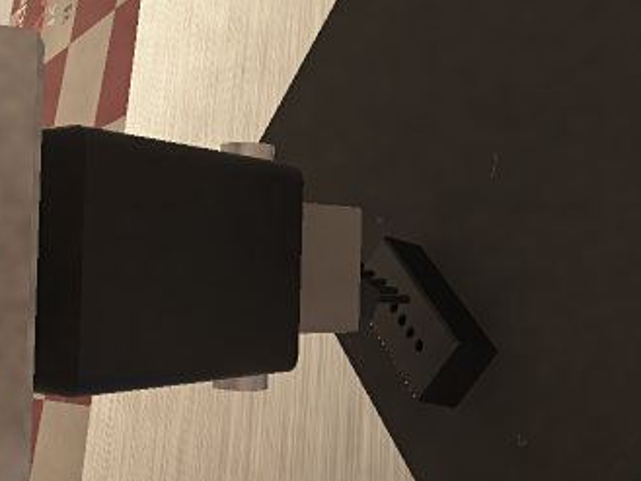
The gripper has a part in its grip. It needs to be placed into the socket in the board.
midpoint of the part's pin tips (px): (378,278)
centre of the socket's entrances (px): (397,313)
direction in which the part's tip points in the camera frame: [0.89, 0.04, 0.45]
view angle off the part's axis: 52°
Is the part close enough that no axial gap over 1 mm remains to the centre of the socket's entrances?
no
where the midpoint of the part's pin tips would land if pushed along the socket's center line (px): (410,286)
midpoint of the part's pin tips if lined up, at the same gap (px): (365,305)
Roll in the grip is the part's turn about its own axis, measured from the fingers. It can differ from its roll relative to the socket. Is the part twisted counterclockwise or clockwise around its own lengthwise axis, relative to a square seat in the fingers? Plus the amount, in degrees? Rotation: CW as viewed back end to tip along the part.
clockwise, 23°
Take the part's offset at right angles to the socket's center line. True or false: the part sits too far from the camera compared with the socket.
False
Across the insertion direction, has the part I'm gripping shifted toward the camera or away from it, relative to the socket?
It has shifted toward the camera.
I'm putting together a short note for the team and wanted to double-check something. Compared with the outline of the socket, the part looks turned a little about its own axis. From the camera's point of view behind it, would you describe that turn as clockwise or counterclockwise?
Counterclockwise
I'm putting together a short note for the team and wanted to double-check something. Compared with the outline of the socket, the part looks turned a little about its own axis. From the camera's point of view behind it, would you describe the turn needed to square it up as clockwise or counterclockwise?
Clockwise
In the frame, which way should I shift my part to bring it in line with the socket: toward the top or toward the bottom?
bottom
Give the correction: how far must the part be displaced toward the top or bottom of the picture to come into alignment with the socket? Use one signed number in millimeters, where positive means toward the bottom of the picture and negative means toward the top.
+3.8 mm
